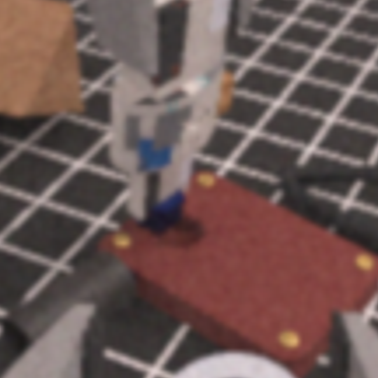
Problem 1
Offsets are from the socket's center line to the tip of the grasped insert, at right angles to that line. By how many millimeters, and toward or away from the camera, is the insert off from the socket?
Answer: 3.1 mm away from the camera.

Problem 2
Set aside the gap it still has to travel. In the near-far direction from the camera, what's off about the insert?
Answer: It's too far from the camera.

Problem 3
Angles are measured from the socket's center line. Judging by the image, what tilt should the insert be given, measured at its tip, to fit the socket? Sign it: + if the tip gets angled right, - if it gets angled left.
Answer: 6°

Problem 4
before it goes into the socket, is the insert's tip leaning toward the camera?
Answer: no

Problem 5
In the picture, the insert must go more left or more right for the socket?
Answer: More right

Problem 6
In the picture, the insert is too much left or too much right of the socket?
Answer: Too much left
